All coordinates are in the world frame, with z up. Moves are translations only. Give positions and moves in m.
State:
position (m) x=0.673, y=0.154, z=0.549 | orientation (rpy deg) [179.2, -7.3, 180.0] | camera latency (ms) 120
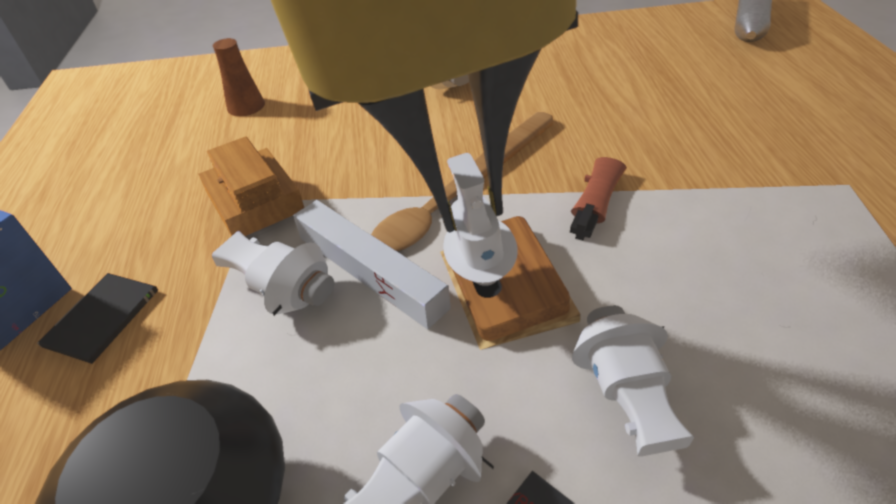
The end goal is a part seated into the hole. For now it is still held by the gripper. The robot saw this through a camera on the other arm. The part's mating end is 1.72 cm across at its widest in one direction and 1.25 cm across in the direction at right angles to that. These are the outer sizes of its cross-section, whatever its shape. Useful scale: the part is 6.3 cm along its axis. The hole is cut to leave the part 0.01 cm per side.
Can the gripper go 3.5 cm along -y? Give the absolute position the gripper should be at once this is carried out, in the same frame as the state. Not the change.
x=0.673, y=0.119, z=0.549
